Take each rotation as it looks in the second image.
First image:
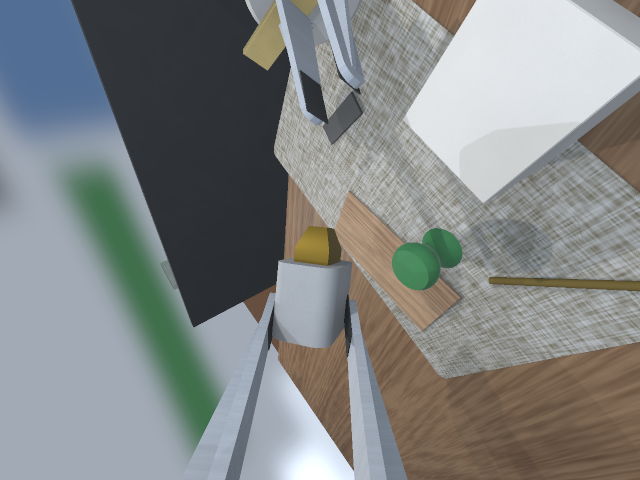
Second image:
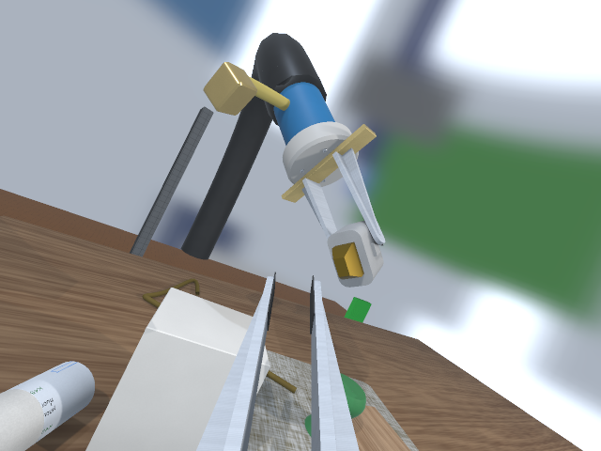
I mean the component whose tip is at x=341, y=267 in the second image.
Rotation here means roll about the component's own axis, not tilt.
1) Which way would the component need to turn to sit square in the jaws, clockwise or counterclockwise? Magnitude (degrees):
counterclockwise, 18 deg
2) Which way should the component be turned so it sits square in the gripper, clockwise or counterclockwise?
counterclockwise
